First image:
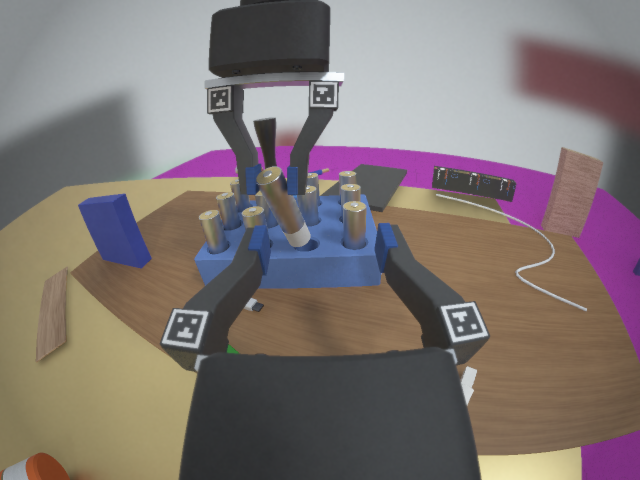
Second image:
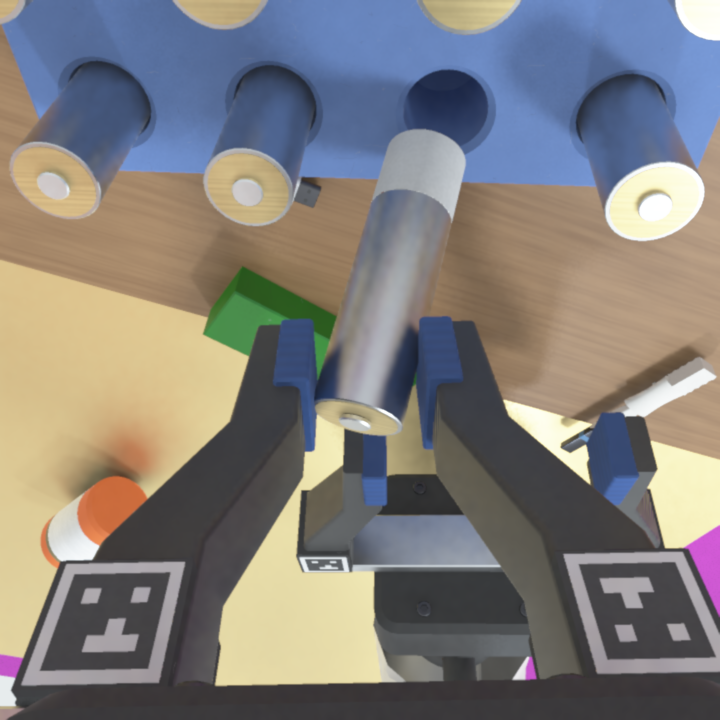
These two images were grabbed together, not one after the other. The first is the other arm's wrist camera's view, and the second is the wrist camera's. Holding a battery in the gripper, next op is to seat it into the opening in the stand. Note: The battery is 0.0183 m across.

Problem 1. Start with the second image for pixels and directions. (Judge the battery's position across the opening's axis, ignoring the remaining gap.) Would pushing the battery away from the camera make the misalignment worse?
Yes

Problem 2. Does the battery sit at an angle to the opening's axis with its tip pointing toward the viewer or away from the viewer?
toward

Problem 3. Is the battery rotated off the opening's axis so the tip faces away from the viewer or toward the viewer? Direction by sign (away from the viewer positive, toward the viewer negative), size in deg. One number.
-17
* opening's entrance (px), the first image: (306, 243)
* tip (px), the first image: (299, 238)
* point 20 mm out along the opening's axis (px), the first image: (303, 222)
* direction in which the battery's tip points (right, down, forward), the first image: [0.25, 0.61, 0.75]
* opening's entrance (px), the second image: (445, 114)
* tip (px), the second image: (426, 157)
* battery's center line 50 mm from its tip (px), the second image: (374, 350)
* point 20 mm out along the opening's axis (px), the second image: (446, 161)
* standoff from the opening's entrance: 9 mm
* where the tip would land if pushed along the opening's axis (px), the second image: (426, 136)
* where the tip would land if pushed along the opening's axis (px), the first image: (300, 247)
